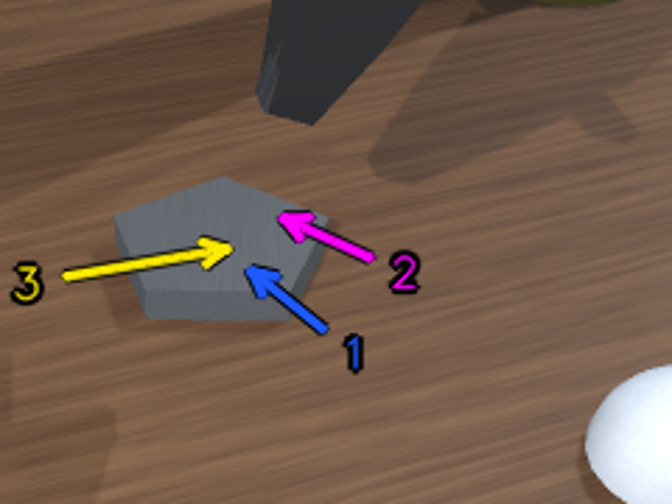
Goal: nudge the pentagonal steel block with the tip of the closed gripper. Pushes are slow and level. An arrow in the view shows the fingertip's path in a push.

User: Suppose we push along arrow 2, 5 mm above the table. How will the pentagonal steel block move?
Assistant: It slides, and turns counterclockwise by about 30° (seen from above).
